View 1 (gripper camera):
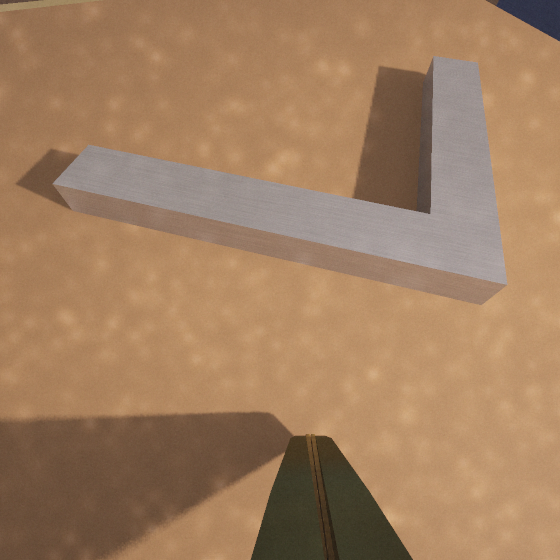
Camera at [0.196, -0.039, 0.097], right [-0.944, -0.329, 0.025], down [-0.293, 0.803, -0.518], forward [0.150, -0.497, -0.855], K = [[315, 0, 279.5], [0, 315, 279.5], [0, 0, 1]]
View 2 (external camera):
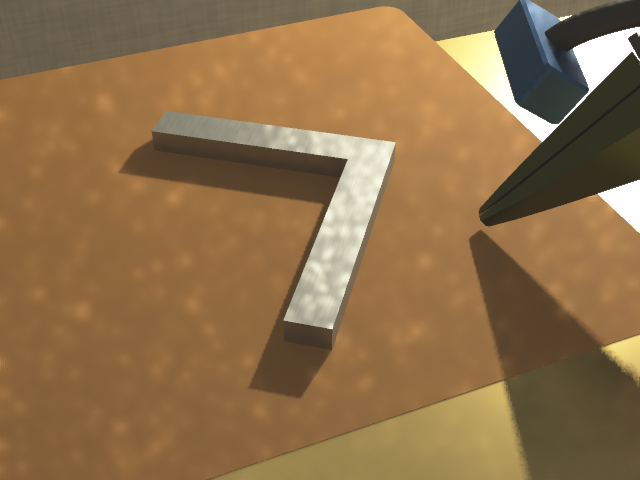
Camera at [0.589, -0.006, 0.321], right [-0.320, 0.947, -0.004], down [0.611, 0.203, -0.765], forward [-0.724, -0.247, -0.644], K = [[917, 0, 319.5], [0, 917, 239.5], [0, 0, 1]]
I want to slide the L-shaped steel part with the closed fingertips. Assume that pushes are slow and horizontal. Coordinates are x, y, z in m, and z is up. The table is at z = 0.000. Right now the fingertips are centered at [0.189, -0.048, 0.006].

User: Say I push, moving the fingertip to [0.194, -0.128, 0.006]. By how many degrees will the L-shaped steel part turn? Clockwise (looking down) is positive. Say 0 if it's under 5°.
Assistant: 0
